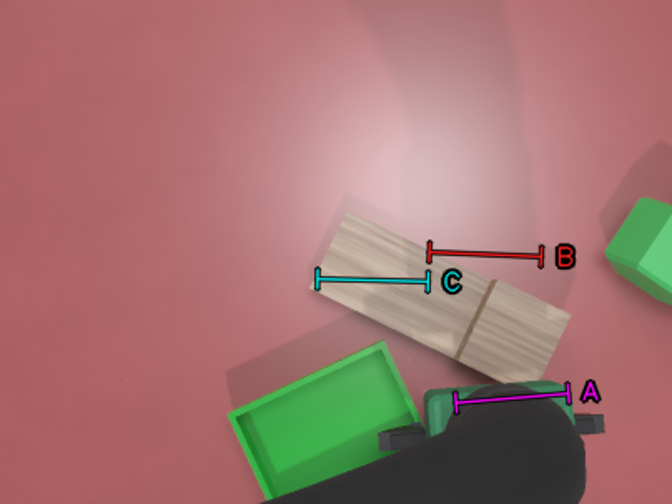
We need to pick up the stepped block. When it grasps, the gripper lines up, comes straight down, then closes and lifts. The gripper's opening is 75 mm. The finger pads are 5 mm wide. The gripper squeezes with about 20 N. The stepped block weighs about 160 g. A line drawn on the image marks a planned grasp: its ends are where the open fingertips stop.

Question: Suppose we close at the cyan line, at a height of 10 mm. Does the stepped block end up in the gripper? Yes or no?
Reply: No
